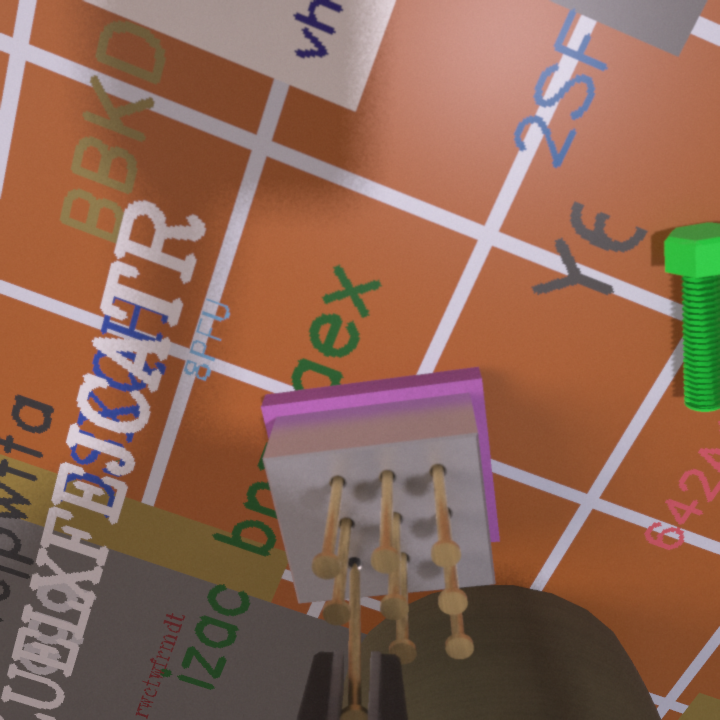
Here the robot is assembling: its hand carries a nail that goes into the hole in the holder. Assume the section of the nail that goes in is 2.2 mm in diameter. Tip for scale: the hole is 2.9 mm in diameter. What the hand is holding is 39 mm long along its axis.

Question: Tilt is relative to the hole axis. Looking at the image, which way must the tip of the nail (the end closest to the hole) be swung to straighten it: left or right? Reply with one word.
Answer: right
